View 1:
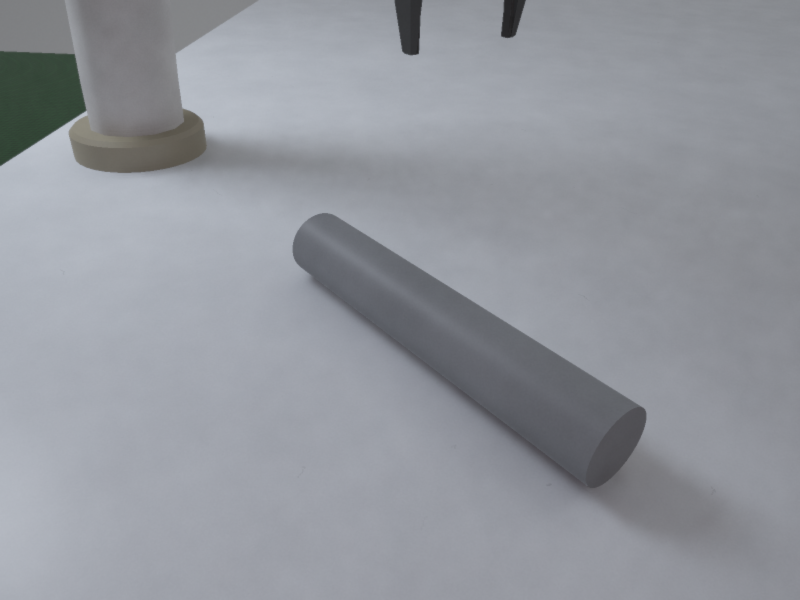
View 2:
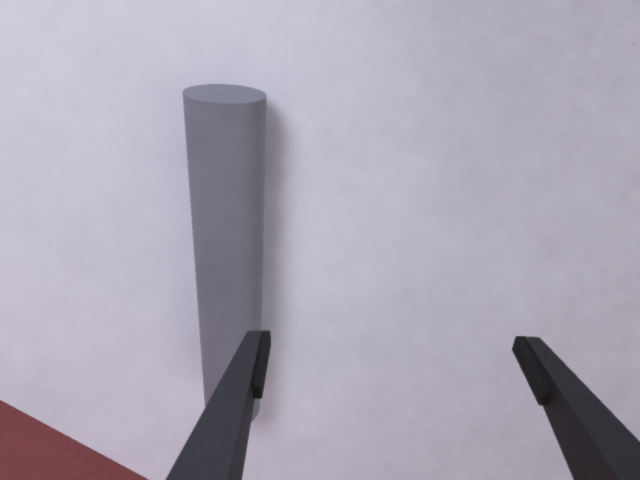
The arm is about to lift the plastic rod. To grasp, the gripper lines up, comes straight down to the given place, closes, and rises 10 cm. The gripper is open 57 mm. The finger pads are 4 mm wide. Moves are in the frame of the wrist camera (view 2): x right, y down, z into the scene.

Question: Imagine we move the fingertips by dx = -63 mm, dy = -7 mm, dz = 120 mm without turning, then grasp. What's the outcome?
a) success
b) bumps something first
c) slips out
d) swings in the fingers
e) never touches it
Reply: a

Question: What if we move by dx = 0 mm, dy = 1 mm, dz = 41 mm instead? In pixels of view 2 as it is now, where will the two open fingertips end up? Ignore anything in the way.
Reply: (284, 313) and (458, 316)

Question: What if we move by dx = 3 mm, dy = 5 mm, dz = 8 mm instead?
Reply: (287, 349) and (511, 354)

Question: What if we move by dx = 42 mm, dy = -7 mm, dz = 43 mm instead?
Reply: (410, 288) and (583, 291)

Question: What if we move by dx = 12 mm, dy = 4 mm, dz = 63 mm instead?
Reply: (321, 309) and (472, 313)

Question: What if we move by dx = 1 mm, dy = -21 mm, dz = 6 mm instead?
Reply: (277, 249) and (506, 253)

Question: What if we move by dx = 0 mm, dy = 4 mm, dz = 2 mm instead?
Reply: (272, 349) and (508, 354)

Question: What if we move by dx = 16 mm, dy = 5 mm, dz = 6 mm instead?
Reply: (335, 351) and (565, 356)

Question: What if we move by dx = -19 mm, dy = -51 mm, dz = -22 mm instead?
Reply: (153, 88) and (460, 92)
